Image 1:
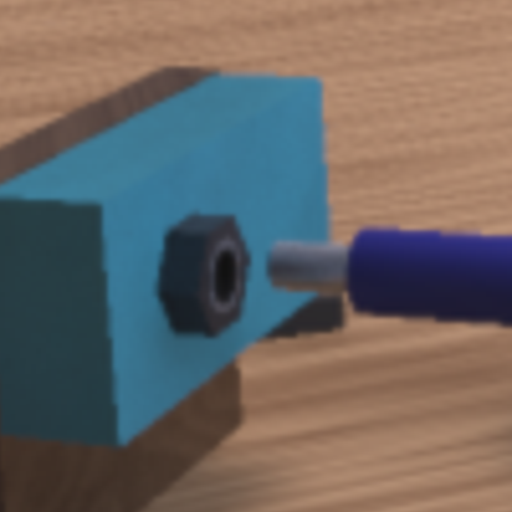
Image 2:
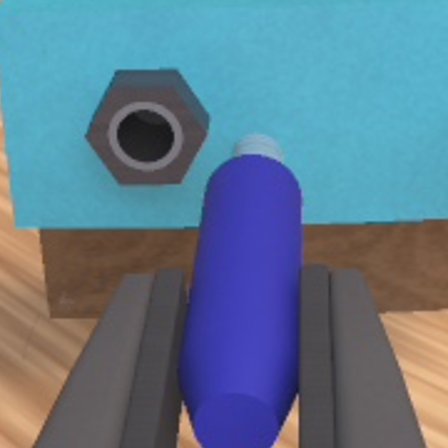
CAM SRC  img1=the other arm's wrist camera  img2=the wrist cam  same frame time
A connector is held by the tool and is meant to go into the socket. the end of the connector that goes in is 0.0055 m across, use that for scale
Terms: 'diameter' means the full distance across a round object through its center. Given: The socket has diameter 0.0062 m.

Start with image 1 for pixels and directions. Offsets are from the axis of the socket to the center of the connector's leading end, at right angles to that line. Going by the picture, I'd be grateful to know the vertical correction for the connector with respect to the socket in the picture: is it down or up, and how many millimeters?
Down, 2 mm

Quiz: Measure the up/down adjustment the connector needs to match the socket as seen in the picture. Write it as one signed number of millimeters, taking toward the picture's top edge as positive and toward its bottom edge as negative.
-2 mm

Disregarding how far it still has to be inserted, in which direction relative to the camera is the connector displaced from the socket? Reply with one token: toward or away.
away

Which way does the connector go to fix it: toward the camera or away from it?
Toward the camera, 12 mm.

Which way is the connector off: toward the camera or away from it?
Away from the camera, 12 mm.
